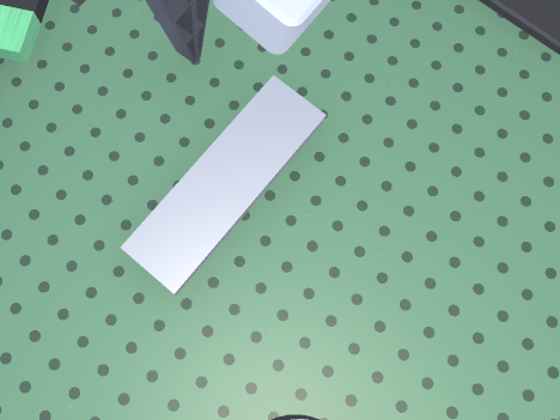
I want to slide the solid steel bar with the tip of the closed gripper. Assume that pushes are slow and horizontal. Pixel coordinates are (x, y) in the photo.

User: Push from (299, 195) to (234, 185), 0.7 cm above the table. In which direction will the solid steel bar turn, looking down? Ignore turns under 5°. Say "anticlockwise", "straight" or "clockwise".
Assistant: straight

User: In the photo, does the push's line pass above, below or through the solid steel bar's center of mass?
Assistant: Through it

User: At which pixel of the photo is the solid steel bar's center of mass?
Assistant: (226, 182)

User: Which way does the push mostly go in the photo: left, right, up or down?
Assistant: left
